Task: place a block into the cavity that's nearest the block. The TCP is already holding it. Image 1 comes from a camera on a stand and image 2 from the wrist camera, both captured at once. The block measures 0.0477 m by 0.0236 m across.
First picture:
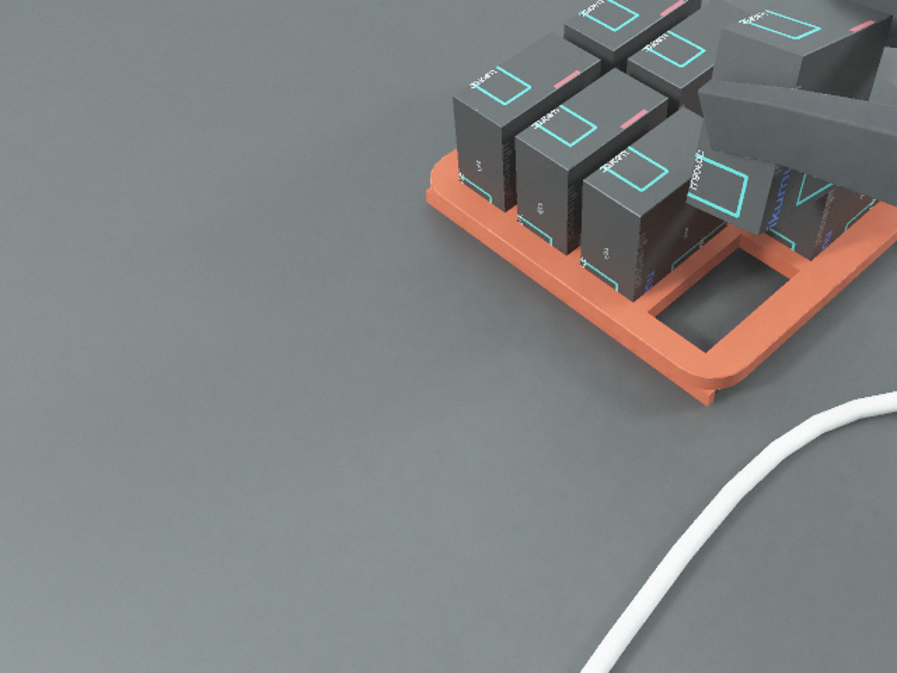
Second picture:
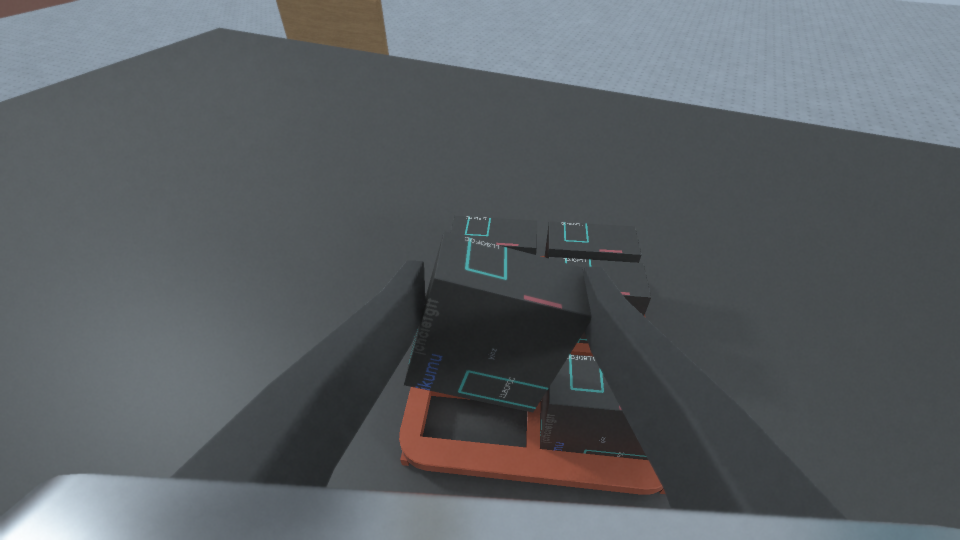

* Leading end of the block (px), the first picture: (766, 193)
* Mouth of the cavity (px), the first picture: (724, 291)
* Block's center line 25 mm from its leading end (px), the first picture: (787, 113)
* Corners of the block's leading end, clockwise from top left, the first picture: (685, 203), (774, 155), (844, 183), (757, 236)
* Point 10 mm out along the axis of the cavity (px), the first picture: (727, 270)
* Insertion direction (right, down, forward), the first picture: [0.07, 0.63, 0.78]
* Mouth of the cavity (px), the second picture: (475, 416)
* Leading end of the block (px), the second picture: (471, 372)
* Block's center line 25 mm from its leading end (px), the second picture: (490, 328)
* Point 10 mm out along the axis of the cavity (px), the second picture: (475, 406)
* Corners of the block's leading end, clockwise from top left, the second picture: (414, 335), (530, 361), (532, 413), (403, 385)
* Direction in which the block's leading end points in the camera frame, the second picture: [-0.27, 0.75, 0.61]
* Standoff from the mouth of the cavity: 49.2 mm
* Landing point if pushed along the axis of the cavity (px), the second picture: (474, 433)
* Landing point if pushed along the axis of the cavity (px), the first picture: (744, 303)
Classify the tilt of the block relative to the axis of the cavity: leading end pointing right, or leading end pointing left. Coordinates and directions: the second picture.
Left
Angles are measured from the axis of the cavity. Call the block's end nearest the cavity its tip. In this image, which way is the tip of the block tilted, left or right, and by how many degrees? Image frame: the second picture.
Left, 16.6 degrees
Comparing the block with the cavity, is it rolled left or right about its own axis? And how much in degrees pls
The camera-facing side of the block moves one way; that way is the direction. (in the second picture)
2.8° right
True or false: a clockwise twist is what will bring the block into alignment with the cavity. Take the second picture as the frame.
True
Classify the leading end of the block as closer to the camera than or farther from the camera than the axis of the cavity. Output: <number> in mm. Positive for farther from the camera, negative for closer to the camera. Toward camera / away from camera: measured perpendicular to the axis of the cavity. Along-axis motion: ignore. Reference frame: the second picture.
-7.9
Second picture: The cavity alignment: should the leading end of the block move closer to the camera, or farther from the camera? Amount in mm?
7.9 mm farther
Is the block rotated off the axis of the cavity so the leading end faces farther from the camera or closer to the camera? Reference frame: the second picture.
Closer
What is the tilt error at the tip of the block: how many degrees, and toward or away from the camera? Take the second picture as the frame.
4.0° toward the camera
